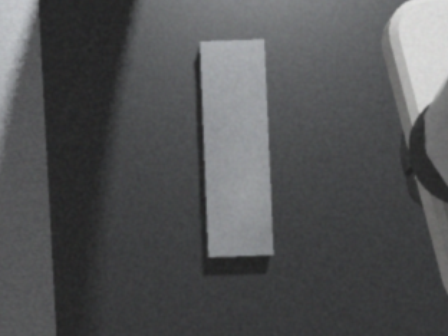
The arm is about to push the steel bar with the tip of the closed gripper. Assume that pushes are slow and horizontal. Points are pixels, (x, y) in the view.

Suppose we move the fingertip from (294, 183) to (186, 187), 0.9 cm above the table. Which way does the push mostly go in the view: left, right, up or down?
left

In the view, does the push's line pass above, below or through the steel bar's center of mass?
Below it

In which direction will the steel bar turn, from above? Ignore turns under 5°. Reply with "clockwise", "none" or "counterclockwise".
clockwise
